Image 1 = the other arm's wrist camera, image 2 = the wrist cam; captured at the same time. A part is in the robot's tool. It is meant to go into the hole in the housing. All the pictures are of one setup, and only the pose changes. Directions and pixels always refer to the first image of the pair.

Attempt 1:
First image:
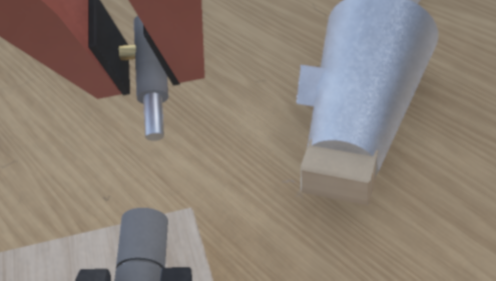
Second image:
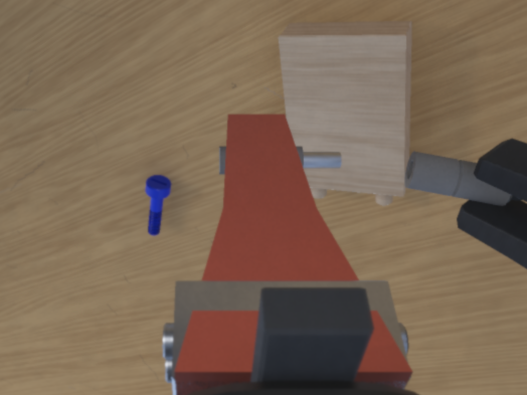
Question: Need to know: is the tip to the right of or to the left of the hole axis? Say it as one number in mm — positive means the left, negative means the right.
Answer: -0.5

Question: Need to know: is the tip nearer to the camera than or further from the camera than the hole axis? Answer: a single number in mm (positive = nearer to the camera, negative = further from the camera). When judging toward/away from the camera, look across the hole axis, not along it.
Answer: 3.6

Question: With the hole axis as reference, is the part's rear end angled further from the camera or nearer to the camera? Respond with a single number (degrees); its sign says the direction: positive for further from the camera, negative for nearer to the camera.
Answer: -10
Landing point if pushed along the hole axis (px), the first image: [148, 210]

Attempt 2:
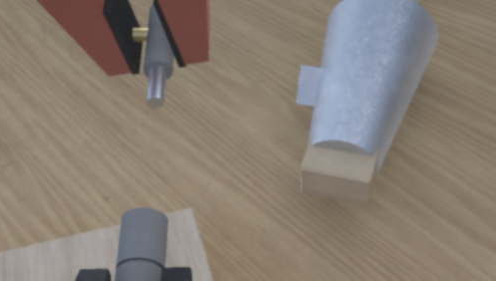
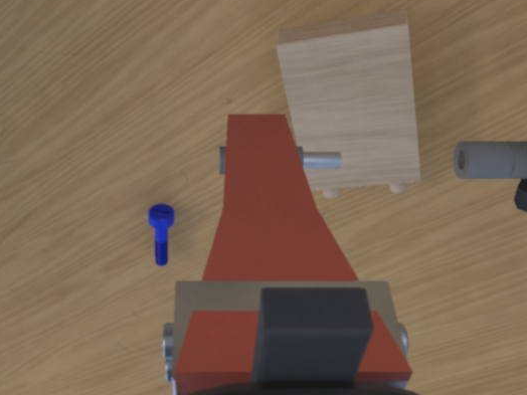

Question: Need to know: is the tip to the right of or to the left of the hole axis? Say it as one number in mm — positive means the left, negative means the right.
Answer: 0.0

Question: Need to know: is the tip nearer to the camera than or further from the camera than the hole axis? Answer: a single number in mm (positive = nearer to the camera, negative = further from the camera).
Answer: 0.0

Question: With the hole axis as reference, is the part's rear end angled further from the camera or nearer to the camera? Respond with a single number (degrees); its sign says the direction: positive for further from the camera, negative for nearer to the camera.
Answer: 0
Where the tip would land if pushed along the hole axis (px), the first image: [144, 220]

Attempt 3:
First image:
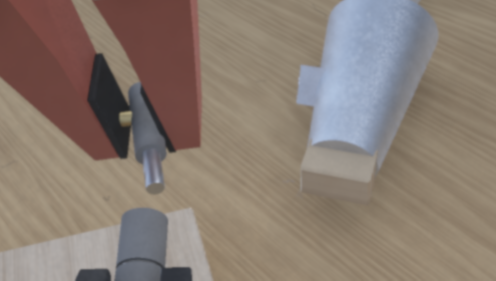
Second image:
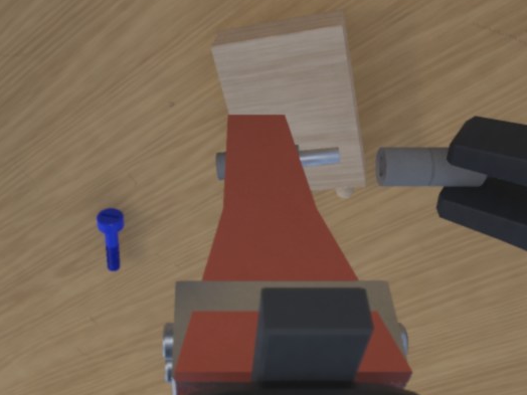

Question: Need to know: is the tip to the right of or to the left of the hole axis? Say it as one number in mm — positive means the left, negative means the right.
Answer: -1.6

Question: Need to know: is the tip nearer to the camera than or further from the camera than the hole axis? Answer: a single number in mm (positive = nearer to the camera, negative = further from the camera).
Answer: -3.2

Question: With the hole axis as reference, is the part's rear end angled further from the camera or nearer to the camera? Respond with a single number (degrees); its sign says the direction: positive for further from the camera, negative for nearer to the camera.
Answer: 8
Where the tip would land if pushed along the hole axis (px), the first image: [152, 228]

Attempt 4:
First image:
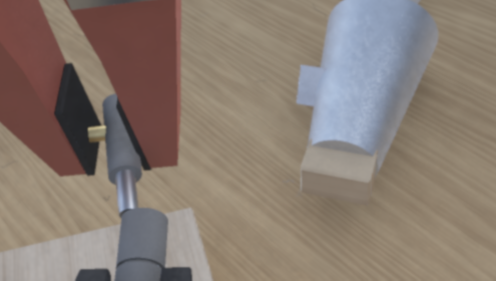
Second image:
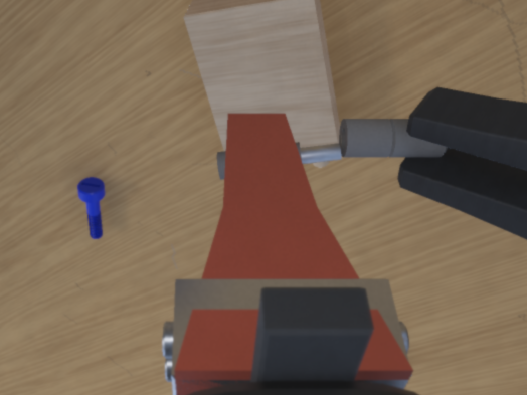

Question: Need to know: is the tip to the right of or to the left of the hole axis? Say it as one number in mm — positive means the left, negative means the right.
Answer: 3.2

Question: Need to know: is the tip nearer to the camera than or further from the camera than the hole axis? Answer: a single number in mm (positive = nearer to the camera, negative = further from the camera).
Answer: 0.8

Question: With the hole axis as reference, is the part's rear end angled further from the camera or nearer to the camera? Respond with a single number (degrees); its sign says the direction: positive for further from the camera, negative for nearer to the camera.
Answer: 4
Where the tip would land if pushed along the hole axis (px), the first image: [128, 216]

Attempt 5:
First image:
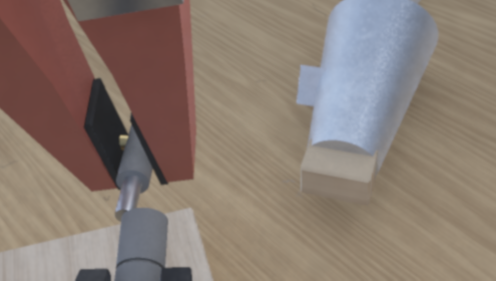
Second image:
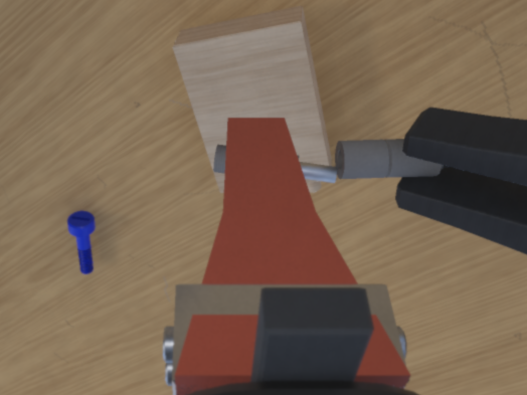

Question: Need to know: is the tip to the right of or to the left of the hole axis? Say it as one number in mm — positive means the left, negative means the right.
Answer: 4.1

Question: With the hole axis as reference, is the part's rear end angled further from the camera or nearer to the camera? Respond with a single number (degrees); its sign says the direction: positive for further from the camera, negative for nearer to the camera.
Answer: 12
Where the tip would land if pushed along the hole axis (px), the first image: [124, 218]
